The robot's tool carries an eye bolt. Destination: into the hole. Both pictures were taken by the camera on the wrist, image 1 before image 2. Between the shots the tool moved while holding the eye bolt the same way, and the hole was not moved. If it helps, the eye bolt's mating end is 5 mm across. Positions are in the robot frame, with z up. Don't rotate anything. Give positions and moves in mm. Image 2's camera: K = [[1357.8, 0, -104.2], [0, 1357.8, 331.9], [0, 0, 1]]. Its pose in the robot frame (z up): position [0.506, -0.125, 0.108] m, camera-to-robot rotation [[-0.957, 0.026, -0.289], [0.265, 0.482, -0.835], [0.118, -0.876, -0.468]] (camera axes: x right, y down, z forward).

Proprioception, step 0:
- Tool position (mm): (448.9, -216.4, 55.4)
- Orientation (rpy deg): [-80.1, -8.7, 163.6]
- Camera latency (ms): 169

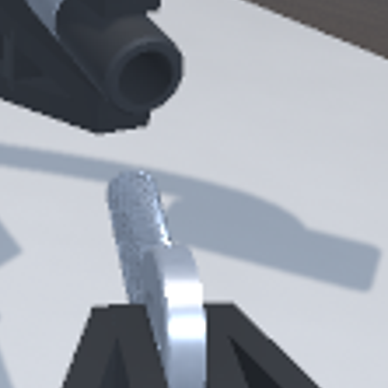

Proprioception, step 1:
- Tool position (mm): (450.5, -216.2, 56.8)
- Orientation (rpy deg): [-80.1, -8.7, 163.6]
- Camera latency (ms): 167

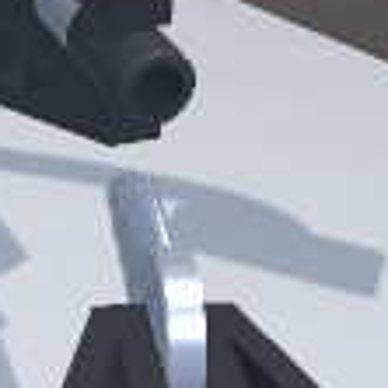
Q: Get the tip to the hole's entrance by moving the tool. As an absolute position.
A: (449.2, -217.6, 66.4)
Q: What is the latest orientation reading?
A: [-80.1, -8.7, 163.6]
